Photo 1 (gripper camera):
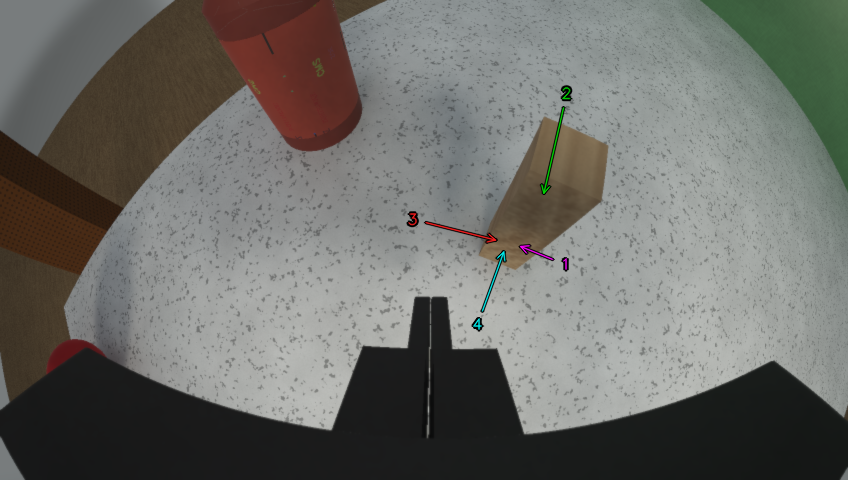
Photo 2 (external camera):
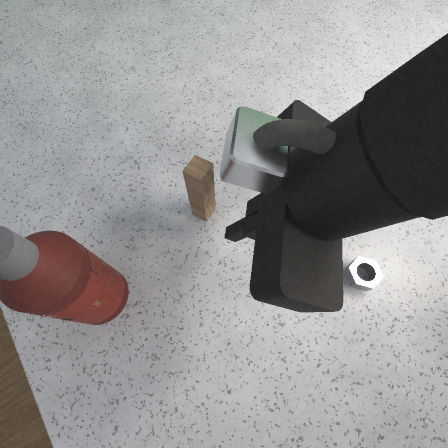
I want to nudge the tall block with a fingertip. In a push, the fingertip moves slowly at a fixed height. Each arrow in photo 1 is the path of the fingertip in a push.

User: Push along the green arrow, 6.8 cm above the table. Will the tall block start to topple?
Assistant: Yes

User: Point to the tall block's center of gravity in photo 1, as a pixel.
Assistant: [527, 215]
